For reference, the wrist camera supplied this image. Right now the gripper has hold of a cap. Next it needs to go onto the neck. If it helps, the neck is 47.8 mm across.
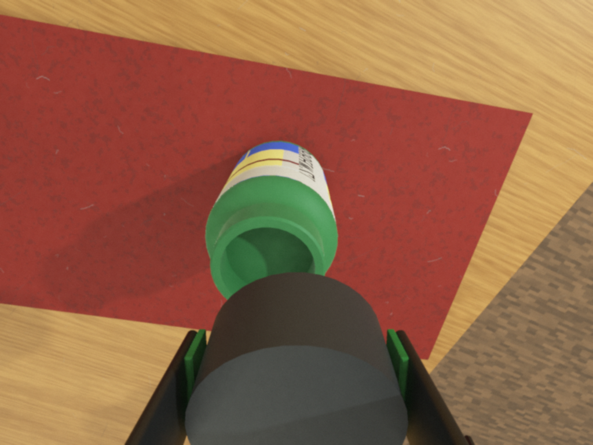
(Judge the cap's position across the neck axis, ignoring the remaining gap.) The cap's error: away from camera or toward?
Away from the camera.

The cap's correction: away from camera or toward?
Toward the camera.

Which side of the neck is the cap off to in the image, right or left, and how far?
Right, 11.9 mm

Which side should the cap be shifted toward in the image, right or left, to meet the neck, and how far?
Left, 11.9 mm

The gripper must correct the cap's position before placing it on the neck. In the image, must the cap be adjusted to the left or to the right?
To the left
